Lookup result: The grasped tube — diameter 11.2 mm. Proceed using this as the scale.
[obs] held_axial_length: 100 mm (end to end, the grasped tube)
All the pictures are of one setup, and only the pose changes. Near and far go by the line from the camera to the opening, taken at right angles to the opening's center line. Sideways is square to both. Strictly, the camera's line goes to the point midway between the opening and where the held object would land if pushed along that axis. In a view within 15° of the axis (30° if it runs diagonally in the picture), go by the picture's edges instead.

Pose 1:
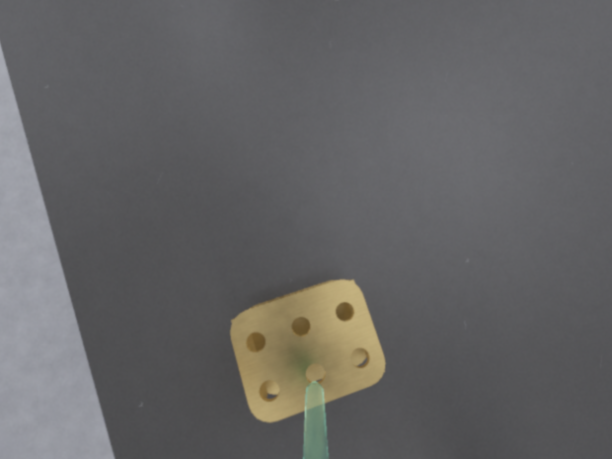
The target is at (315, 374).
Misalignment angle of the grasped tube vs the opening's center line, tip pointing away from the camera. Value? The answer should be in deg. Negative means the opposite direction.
-9

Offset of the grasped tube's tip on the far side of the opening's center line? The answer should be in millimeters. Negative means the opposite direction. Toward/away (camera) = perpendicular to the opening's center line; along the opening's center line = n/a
4.5
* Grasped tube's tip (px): (314, 382)
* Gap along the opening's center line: 2.3 mm

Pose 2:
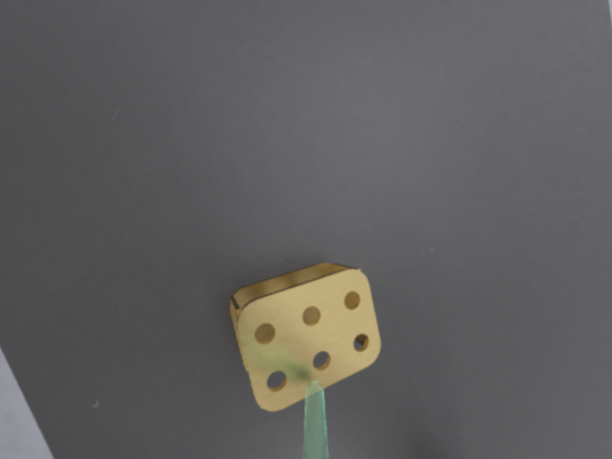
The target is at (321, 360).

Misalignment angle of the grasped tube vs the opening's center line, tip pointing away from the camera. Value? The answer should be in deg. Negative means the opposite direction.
15

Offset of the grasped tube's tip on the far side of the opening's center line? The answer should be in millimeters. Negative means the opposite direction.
5.7
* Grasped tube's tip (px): (314, 382)
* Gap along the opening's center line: 2.7 mm

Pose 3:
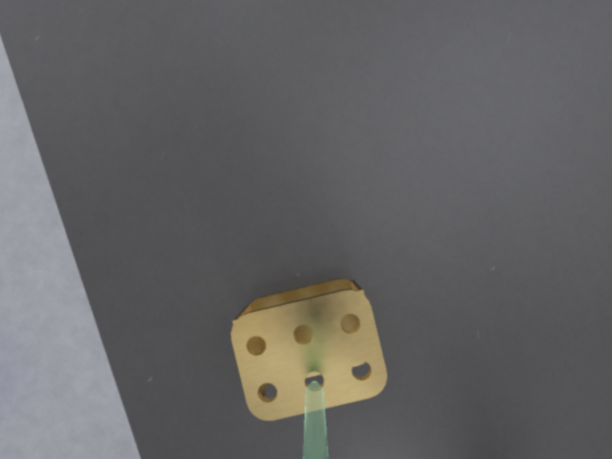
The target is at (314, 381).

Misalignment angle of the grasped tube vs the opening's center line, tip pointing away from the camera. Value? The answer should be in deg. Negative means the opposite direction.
0

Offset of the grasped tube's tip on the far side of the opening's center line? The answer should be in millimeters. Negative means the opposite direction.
0.0
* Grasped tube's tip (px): (314, 382)
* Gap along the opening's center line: 1.5 mm

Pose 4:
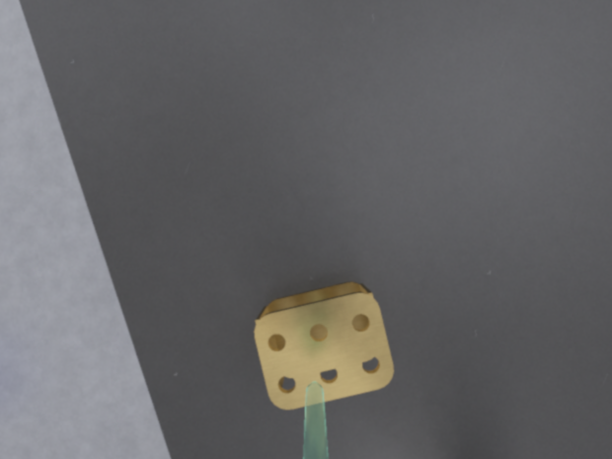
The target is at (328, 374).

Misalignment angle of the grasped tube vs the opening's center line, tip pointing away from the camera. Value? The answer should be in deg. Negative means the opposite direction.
0

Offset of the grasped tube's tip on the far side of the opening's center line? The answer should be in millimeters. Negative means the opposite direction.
-7.4
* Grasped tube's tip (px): (314, 382)
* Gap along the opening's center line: 23.4 mm

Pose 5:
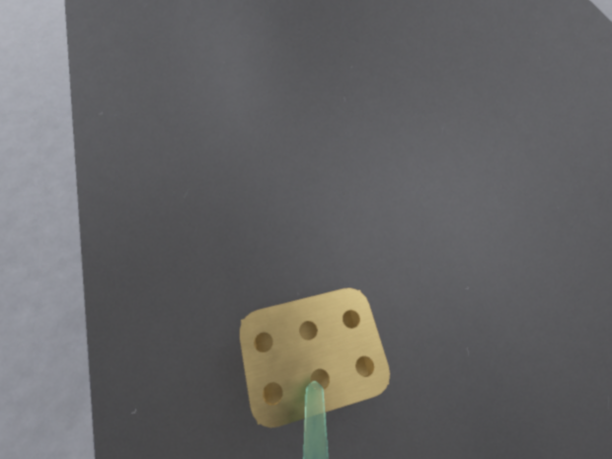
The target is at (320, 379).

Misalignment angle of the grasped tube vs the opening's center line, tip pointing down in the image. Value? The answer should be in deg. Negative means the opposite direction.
-21

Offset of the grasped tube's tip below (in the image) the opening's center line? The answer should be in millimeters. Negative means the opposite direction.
1.6
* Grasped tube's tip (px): (314, 382)

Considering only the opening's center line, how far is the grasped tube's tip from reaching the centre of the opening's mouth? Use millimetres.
Hard to tell from nearly end-on: about 0 to 16 mm. A look from the side would settle it.

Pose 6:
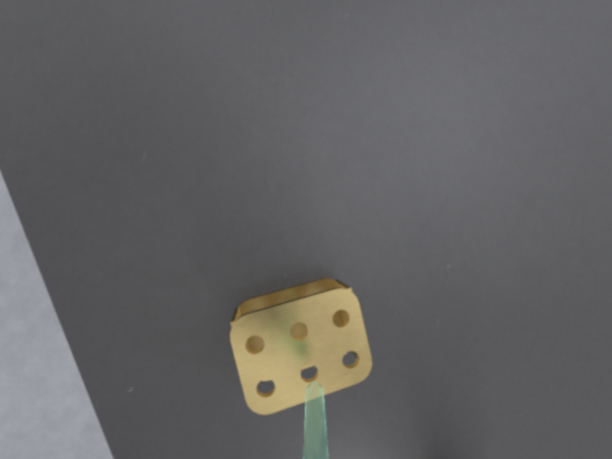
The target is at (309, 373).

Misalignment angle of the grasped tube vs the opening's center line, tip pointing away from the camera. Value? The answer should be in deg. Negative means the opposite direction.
4

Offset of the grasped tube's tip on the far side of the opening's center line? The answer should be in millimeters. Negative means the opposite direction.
-3.0
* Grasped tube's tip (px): (314, 382)
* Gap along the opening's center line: 18.6 mm

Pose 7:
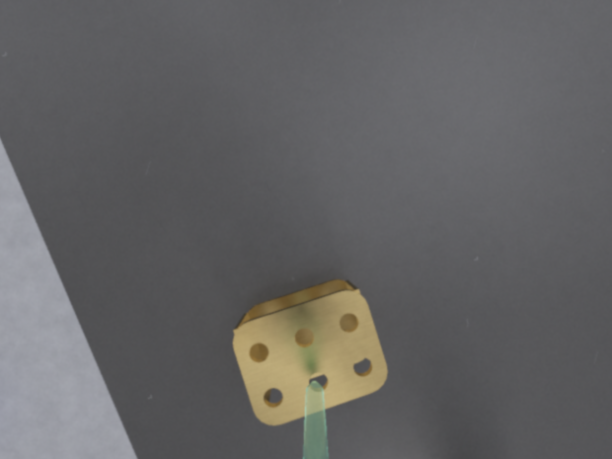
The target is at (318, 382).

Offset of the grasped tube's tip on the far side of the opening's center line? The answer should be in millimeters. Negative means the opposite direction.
-3.4
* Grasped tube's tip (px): (314, 382)
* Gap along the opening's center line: 6.1 mm

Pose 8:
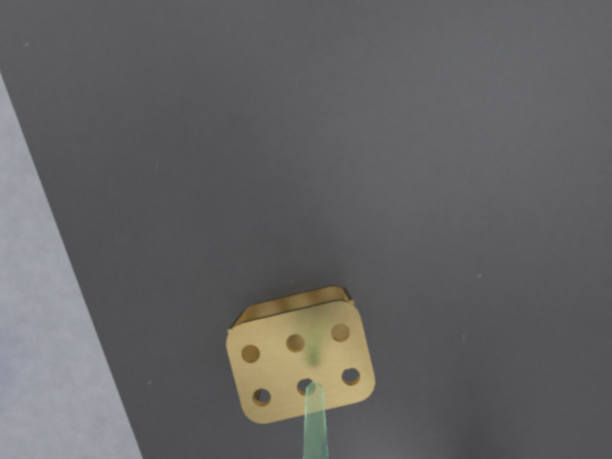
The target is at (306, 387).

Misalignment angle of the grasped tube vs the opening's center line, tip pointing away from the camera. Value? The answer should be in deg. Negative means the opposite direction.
2

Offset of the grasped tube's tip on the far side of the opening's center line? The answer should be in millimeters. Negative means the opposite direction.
-9.6
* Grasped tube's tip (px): (314, 382)
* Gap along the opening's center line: 10.8 mm
